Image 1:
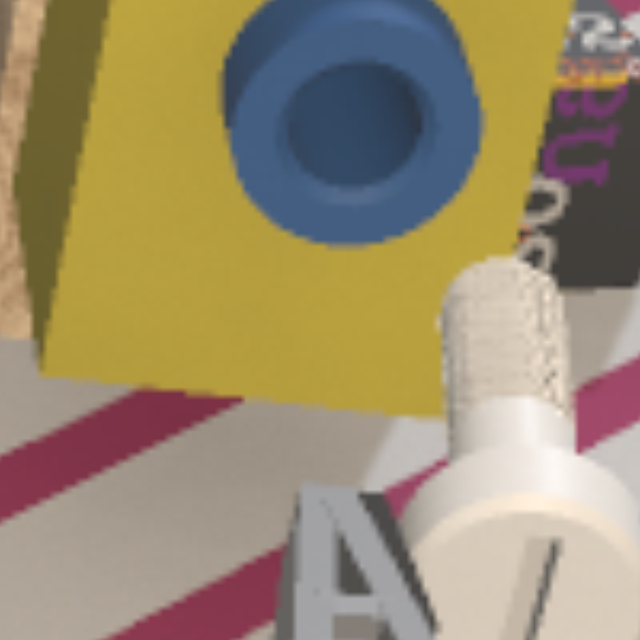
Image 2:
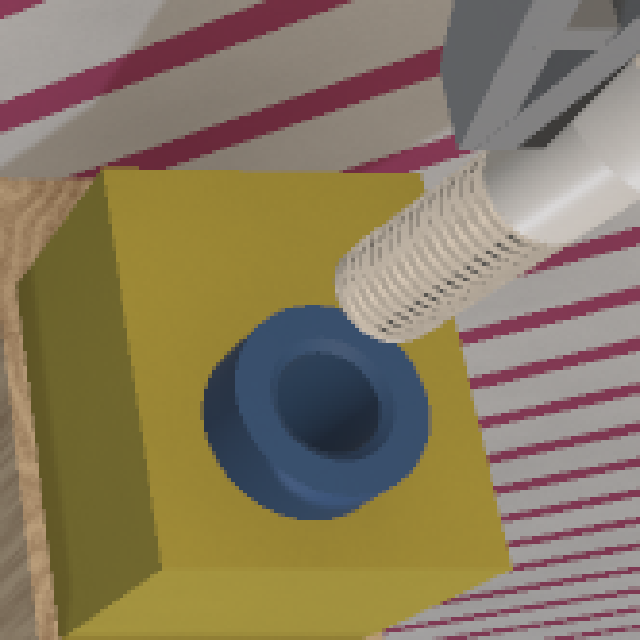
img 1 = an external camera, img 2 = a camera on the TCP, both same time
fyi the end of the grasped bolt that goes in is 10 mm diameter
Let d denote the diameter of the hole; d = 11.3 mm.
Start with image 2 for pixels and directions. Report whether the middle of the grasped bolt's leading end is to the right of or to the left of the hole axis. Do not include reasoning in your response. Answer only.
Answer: Left
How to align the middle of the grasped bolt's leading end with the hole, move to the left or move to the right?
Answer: Right
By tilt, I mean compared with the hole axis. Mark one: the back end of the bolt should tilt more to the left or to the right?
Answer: left
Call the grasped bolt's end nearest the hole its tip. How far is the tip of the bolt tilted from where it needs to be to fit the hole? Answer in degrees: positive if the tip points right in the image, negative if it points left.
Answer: -6°
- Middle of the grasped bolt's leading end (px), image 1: [501, 311]
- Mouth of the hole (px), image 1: [356, 134]
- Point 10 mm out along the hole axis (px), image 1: [369, 186]
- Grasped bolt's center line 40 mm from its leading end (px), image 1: [519, 549]
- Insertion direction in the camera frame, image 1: [0.03, -0.53, 0.85]
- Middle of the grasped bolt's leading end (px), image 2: [381, 294]
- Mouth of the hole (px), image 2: [332, 398]
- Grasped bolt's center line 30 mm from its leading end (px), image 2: [581, 159]
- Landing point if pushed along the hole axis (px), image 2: [256, 397]
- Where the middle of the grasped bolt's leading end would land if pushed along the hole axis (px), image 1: [453, 146]
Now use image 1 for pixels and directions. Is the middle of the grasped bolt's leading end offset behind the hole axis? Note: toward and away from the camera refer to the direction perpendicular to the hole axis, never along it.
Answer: Yes
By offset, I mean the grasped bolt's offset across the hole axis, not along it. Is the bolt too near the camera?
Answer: No
